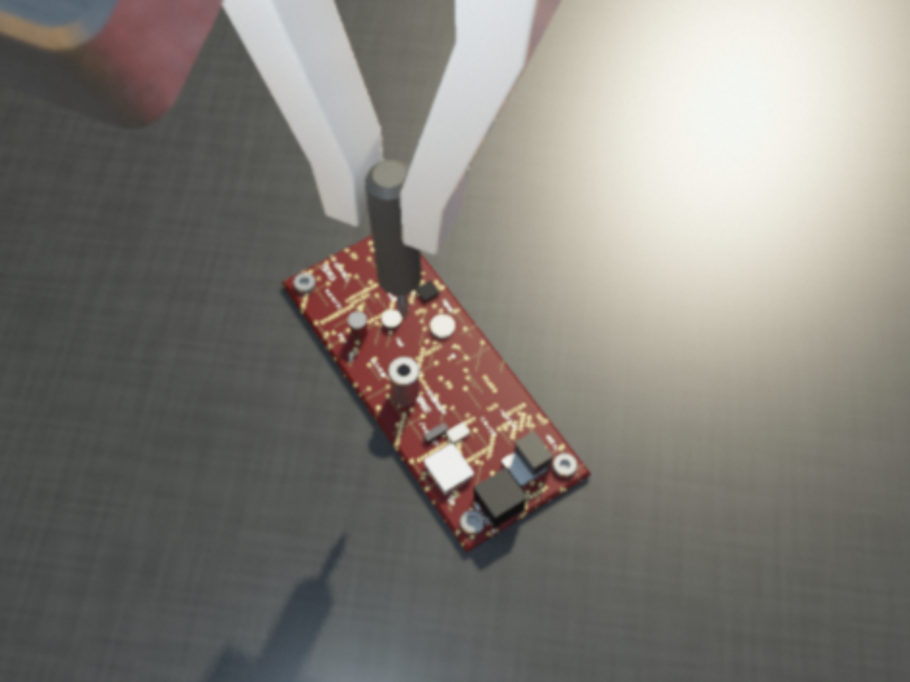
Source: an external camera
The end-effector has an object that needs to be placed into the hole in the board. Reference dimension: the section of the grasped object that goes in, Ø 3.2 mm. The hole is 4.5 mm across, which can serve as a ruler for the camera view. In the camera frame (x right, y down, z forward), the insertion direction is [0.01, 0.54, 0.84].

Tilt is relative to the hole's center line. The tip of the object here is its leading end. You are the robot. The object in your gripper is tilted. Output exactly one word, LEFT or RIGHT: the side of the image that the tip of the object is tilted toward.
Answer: RIGHT

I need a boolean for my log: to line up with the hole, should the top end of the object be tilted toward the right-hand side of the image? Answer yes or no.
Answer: yes

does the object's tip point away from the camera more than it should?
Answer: no

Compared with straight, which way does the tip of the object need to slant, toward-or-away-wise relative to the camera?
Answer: Away from the camera
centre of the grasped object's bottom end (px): [404, 320]
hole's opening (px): [403, 370]
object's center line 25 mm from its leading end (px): [398, 266]
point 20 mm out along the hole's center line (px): [401, 335]
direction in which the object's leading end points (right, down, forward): [0.04, 0.56, 0.83]
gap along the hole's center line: 28 mm
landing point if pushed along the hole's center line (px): [407, 370]
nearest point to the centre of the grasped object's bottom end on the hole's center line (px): [400, 320]
